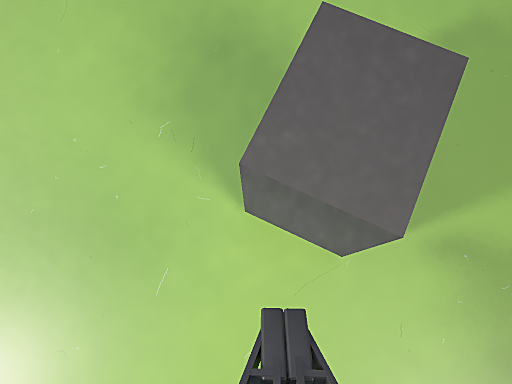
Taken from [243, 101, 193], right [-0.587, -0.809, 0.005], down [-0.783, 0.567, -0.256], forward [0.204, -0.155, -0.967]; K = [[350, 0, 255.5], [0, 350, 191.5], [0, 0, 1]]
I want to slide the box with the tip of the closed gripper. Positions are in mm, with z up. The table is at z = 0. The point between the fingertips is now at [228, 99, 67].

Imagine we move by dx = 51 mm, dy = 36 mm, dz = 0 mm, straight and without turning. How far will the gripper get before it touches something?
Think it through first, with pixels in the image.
Path of the gripper's tip: [282, 316] to [116, 256]
Height above the table: 67 mm to 67 mm
Nothing is in the way.
Answer: All the way

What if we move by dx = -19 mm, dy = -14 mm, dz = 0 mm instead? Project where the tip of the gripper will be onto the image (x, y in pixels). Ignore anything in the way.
[349, 338]

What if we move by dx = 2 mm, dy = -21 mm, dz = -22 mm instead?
[317, 276]

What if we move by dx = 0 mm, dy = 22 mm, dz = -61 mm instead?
[237, 333]

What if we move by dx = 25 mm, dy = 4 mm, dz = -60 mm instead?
[238, 271]
